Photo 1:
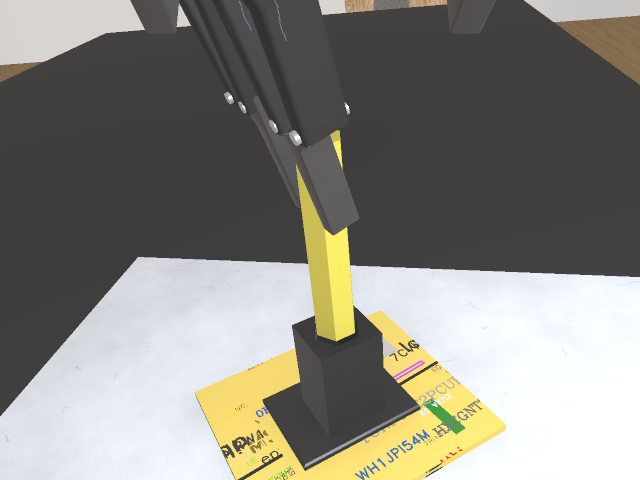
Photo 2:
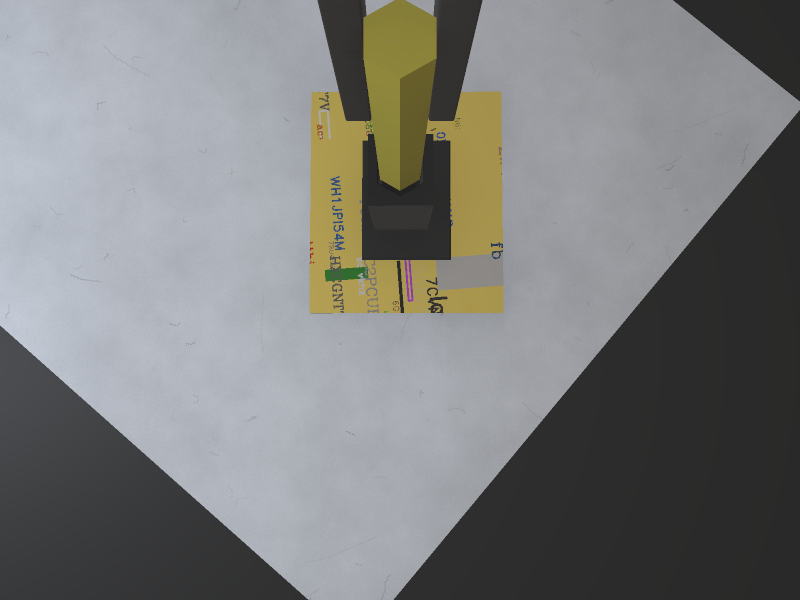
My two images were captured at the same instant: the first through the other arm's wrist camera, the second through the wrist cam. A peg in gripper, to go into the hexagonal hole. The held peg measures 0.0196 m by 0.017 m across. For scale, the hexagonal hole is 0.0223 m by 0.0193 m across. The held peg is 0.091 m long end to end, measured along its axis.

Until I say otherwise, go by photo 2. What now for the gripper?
It's lined up and straight, so slide it straight in.
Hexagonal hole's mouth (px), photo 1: [336, 329]
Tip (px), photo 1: [335, 326]
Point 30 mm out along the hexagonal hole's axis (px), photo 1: [330, 275]
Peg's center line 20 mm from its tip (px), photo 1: [332, 291]
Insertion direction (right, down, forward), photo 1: [0.10, 0.85, 0.52]
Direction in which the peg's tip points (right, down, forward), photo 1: [0.10, 0.85, 0.52]
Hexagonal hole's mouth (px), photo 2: [400, 169]
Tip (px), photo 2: [400, 168]
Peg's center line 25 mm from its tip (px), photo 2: [400, 145]
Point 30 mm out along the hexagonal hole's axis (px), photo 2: [400, 142]
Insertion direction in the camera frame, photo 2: [0.00, 0.05, 1.00]
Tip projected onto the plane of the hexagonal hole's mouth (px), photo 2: [400, 169]
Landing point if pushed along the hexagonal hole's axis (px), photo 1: [336, 329]

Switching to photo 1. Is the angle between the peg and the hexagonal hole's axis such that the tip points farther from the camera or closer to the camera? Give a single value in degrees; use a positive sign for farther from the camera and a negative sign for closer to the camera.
0
